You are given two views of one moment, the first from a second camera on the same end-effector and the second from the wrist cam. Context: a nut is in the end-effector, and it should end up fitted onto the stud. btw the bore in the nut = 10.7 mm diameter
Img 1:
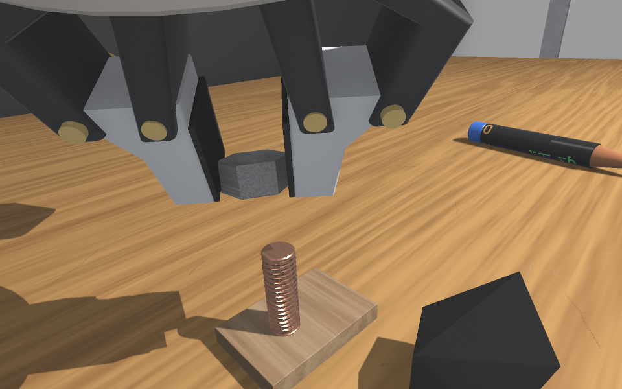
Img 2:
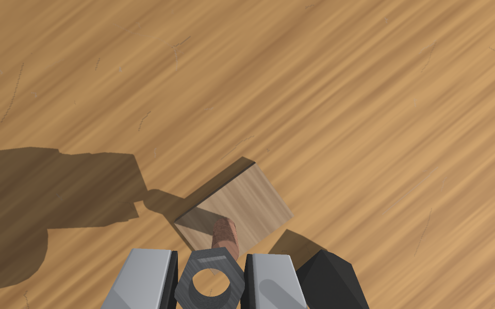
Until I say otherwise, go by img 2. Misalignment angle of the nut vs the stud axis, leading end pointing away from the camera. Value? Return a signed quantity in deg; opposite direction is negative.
6
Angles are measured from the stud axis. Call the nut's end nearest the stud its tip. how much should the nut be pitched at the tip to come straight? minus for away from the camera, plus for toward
+6°
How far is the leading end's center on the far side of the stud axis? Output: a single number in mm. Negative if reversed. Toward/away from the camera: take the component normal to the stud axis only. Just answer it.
-1.0
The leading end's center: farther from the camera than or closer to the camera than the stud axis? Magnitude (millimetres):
closer, 1.0 mm
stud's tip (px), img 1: (278, 250)
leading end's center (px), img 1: (257, 188)
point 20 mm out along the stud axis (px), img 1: (272, 184)
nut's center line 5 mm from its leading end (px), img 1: (254, 170)
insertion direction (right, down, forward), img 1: [0.04, 0.91, 0.41]
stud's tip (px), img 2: (225, 253)
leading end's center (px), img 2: (211, 277)
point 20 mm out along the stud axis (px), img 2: (226, 282)
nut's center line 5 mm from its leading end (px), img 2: (210, 284)
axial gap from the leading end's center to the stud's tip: 18.8 mm
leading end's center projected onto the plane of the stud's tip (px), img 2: (213, 250)
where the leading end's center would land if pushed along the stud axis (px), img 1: (263, 249)
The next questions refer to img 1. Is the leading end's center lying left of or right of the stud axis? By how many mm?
left, 4.0 mm
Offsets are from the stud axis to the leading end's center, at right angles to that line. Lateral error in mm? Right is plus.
-4.0 mm
